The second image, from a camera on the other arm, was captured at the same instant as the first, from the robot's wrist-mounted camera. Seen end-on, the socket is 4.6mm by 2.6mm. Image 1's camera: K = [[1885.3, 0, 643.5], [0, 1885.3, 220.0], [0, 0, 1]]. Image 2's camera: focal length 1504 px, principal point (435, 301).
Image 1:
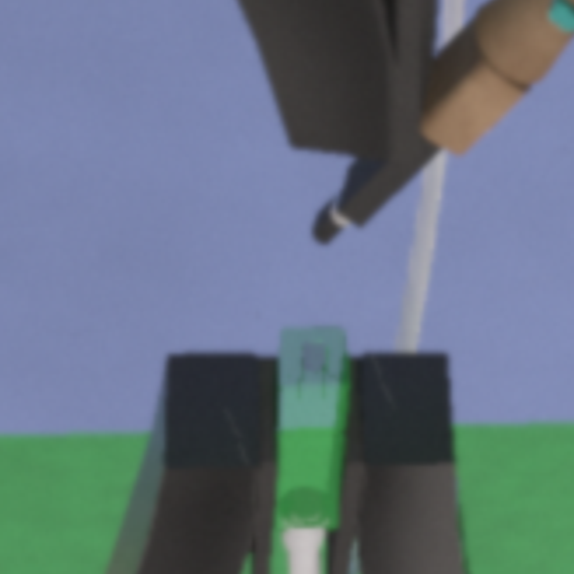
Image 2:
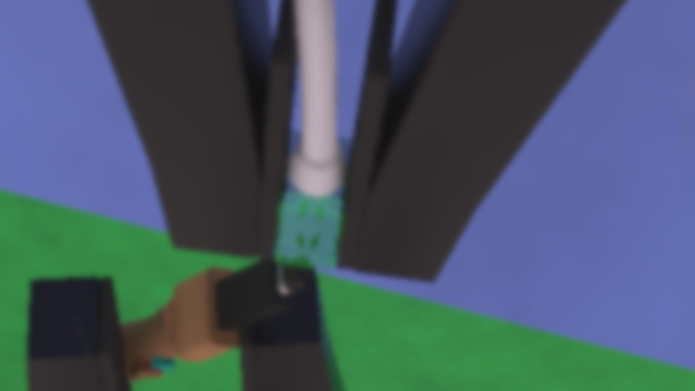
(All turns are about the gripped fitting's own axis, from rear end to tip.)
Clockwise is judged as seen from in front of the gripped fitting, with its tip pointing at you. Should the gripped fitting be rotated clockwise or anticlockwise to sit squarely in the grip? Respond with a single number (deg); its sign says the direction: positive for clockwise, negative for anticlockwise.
0

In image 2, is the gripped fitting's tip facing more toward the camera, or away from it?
toward
